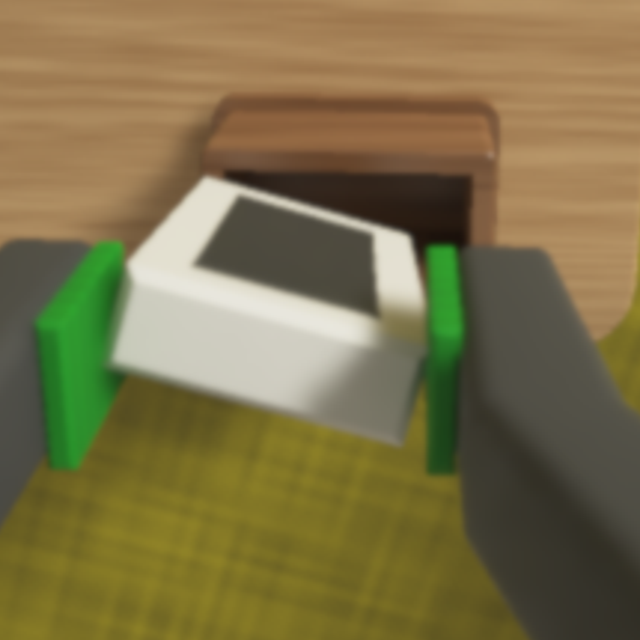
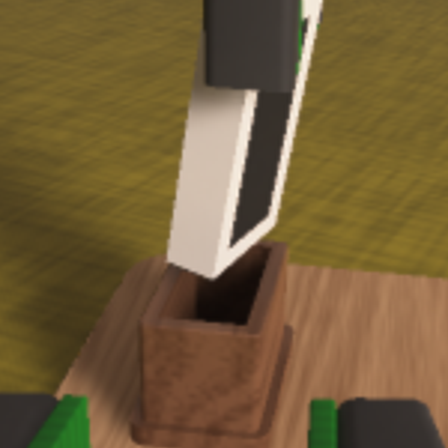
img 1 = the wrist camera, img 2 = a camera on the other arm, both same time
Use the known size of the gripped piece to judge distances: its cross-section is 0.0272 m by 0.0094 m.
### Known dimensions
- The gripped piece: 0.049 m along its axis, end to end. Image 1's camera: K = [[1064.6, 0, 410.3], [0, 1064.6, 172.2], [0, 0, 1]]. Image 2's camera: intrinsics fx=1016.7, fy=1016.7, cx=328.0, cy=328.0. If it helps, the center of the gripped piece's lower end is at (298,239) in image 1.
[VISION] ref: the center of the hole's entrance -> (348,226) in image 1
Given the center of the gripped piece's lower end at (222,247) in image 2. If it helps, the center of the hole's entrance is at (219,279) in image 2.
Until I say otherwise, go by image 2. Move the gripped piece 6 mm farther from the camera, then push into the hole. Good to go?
Not yet. That move goes the wrong way. Tilt the gripped piece's tail end 8° left and 4° farther from the camera, pivoting on its leading end. Twist it 16° counterclockwise, as seen from its tail end. Shift the gripped piece 6 mm closer to the camera. Then guide it straight in.
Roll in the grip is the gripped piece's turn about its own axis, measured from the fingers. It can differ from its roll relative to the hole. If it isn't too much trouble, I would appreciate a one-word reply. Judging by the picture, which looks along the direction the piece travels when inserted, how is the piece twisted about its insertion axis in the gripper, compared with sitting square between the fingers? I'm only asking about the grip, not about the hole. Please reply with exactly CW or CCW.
CW
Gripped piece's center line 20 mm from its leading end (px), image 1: (288,276)
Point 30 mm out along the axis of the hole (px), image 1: (332,323)
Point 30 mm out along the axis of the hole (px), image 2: (221,122)
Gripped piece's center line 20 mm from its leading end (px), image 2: (240,150)
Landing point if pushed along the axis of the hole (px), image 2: (222,264)
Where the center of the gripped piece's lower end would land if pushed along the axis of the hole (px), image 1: (301,229)
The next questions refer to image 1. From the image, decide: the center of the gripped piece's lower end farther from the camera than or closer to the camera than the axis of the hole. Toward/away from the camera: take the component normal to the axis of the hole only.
Farther
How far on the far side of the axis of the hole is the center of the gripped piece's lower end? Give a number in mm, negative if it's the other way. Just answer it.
2
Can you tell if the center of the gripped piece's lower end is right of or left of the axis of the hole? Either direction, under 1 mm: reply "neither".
Left
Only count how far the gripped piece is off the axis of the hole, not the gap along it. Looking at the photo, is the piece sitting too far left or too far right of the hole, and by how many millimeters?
Too far left, 6 mm
